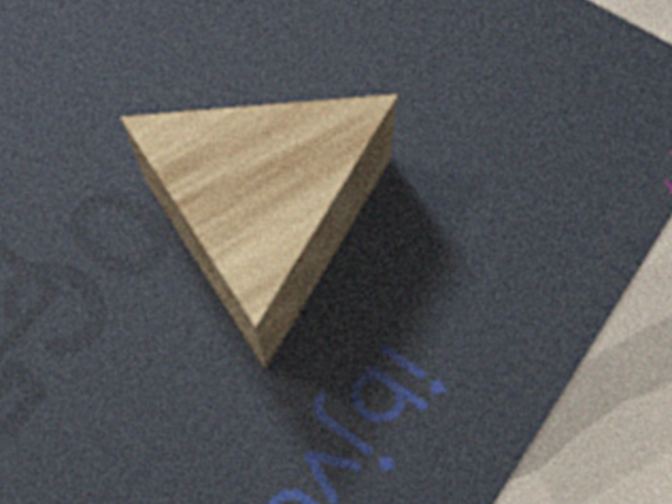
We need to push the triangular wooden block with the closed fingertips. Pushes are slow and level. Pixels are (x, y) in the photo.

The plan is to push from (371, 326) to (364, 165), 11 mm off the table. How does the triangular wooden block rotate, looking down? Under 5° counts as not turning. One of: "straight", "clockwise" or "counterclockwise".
counterclockwise

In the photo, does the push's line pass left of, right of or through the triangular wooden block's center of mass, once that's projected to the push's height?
Right of it

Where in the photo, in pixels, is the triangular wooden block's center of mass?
(263, 203)
